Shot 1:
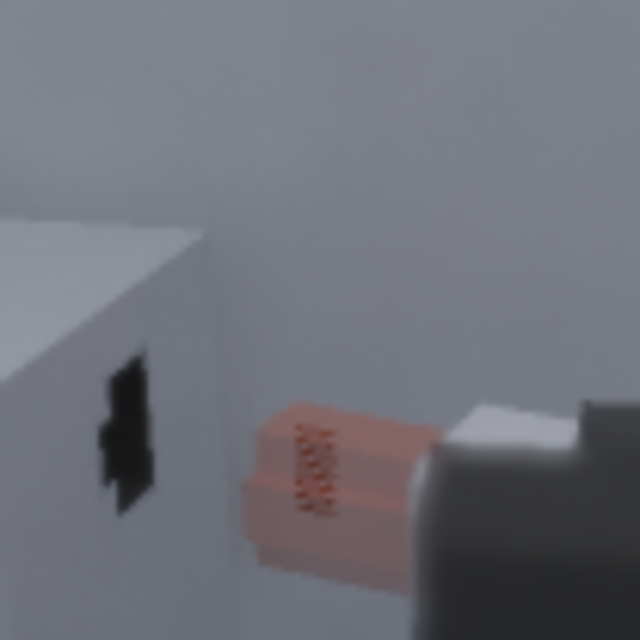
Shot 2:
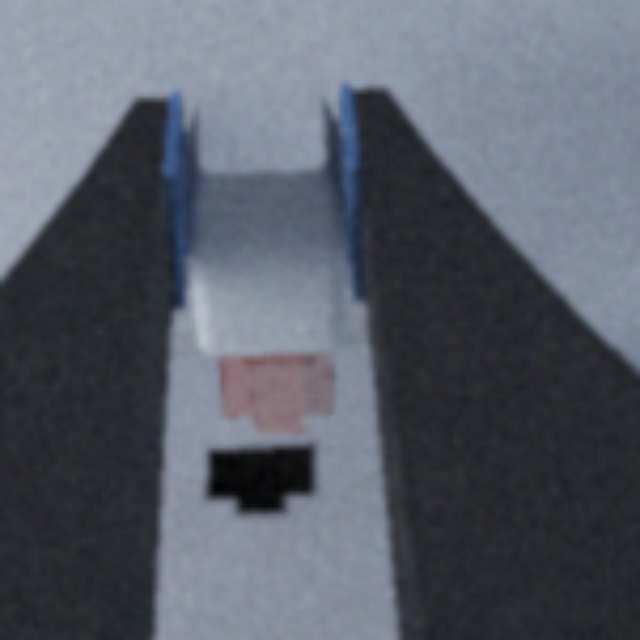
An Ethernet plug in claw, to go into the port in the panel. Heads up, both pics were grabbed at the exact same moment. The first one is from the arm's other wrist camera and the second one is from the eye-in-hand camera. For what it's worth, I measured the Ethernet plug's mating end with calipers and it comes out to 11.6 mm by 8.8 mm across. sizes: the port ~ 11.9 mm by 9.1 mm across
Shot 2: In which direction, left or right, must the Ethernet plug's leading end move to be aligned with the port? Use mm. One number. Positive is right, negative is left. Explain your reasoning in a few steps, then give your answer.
Tip at (278, 392), port at (261, 472)
Gap along the axis ≈ 12.0 mm
Pushed straight in, it lands at (291, 469)
Its miss has a component of 29.9 px right
Scale that way ≈ 9.21 px/mm
Offset = 29.9 / 9.21 = 3.2 mm
Final answer: -3.2
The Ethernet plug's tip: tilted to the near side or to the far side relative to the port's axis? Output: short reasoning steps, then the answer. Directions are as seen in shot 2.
Tip at (278, 392)
30 mm back along its center line: (265, 196)
If it were straight, that would be at (244, 175)
The difference has a component of 21.7 px to the near side
At about 6.91 px/mm, that's 21.7 / 6.91 = 3.1 mm
Its tail end leans asin(3.1 / 30) = 6° that way, so its tip points to the far side
Final answer: Far side
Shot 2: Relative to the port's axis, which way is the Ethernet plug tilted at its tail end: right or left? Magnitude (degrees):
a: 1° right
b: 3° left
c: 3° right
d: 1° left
c
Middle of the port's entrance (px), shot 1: (131, 433)
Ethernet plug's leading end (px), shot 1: (272, 481)
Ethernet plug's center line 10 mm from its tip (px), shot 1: (386, 504)
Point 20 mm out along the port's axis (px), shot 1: (364, 452)
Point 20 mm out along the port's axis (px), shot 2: (238, 340)
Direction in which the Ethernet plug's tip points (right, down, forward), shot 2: [0.06, 0.79, 0.61]
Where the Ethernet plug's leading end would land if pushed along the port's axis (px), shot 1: (134, 470)
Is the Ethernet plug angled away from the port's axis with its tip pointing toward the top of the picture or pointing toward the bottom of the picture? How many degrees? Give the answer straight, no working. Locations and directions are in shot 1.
6° up
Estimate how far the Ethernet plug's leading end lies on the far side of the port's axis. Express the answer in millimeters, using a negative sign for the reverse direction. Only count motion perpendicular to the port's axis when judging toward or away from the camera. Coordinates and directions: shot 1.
+1.5
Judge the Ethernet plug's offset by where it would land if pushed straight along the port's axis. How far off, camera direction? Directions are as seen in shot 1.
1.5 mm too far from the camera.
